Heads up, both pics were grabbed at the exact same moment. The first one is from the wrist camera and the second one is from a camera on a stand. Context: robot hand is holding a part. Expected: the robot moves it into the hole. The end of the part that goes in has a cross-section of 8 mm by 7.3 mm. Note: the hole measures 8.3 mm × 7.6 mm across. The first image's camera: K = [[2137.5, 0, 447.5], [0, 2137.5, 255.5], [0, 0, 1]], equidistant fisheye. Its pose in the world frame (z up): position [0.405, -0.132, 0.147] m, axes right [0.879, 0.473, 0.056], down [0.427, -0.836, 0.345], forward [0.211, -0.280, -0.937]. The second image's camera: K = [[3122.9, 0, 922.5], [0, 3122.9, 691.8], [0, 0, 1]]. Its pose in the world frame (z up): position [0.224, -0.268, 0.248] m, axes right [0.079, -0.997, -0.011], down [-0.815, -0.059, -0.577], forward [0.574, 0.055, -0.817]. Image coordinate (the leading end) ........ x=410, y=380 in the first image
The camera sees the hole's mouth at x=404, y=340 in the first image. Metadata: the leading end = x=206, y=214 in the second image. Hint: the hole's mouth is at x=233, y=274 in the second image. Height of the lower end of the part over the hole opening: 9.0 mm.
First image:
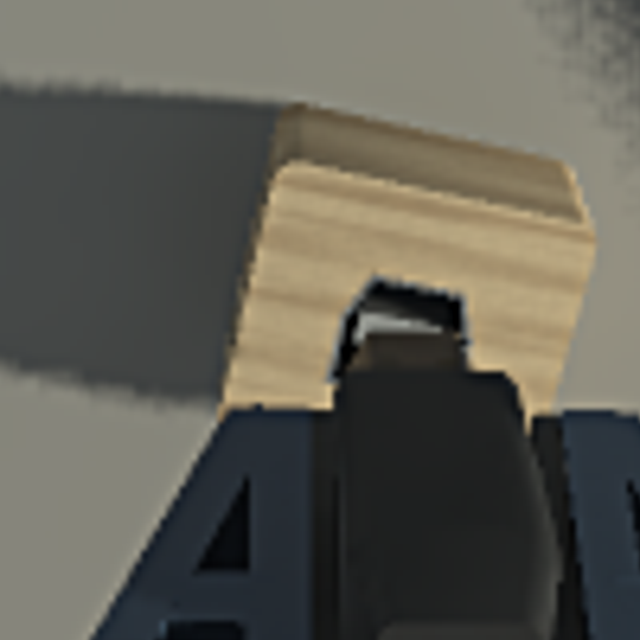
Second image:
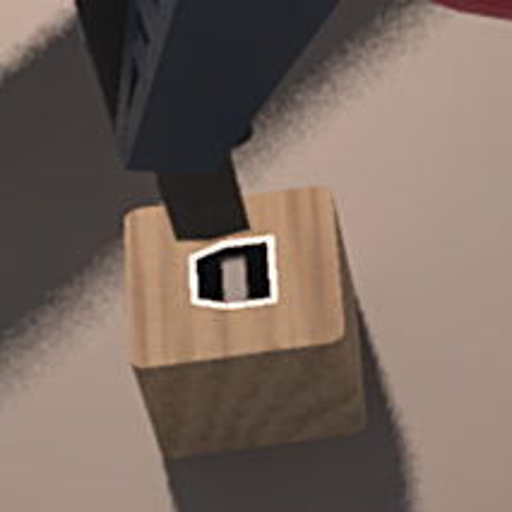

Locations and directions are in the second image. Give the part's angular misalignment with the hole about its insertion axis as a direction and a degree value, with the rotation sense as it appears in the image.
anticlockwise 11 deg
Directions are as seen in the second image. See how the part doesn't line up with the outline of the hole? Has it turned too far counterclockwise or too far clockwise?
counterclockwise
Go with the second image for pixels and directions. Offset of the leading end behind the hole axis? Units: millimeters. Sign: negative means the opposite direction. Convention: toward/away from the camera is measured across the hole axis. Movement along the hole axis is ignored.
0.0
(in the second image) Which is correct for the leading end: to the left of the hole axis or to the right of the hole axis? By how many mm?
Left, 0.9 mm
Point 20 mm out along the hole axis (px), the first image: x=417, y=469
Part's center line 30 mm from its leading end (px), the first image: x=443, y=618
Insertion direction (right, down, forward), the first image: [-0.06, -0.35, 0.94]
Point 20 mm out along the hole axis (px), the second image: x=193, y=132
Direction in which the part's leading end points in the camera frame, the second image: [0.01, 0.59, 0.81]
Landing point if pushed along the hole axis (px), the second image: x=223, y=276
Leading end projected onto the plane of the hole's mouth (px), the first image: x=405, y=327
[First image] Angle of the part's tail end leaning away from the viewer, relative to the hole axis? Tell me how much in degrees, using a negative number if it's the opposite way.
0
